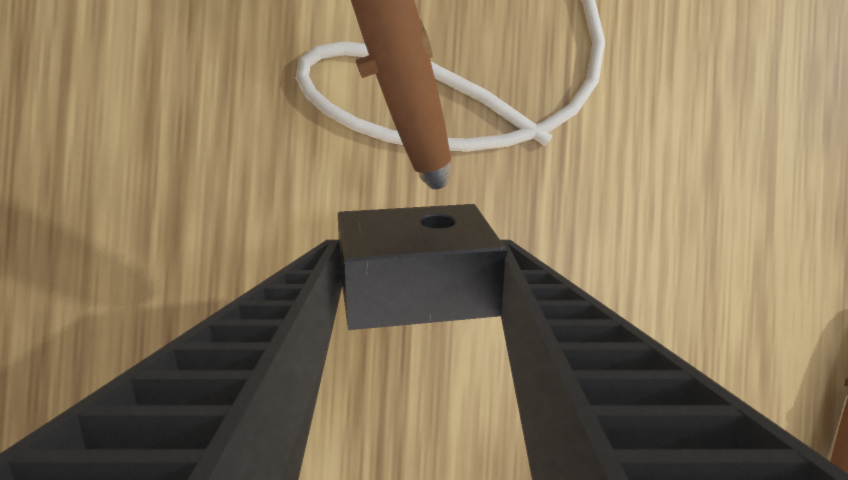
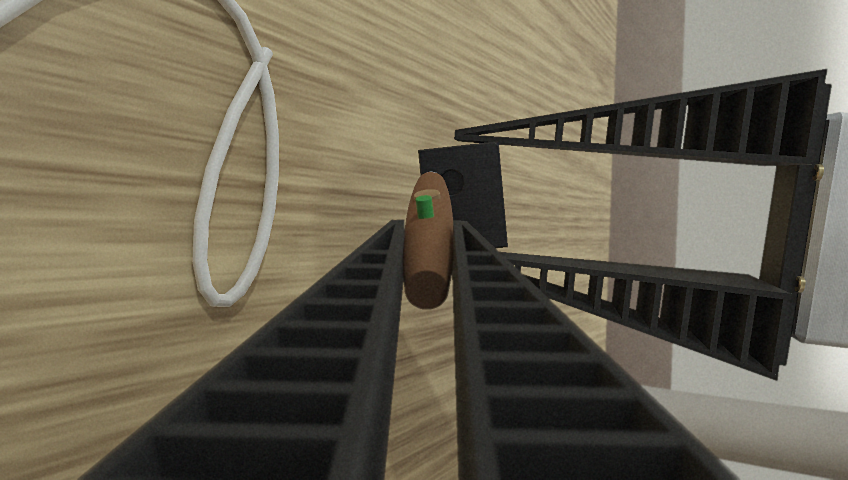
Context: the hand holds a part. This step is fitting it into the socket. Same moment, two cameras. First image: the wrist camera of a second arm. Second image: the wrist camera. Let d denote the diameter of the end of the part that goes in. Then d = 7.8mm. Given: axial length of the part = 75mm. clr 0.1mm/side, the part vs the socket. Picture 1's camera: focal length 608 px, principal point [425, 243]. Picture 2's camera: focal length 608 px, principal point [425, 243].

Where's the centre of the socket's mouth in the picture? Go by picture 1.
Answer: [437, 220]
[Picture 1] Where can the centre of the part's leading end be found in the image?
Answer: [439, 184]
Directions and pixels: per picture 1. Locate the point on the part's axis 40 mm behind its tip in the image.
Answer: [387, 15]
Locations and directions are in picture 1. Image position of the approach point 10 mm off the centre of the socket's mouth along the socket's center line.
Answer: [438, 180]
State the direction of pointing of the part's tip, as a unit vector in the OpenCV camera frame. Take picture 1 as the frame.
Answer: [0.28, 0.82, 0.50]
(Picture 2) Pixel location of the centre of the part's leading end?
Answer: [431, 180]
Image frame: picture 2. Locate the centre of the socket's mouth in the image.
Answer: [451, 182]
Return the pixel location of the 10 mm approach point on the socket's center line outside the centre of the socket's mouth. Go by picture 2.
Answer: [449, 182]
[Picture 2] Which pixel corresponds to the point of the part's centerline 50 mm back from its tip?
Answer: [428, 242]
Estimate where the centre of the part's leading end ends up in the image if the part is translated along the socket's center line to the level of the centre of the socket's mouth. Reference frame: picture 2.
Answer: [433, 180]
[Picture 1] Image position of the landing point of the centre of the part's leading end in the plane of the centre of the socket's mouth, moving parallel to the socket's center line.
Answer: [438, 211]
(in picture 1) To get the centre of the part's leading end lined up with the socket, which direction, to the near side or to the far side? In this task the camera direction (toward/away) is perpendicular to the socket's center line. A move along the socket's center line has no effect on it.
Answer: near side
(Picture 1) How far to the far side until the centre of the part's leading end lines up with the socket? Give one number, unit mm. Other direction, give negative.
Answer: -6
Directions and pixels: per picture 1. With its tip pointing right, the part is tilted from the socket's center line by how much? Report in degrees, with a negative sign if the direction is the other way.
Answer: 17
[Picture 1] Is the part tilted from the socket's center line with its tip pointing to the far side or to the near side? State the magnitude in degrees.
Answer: far side, 7°
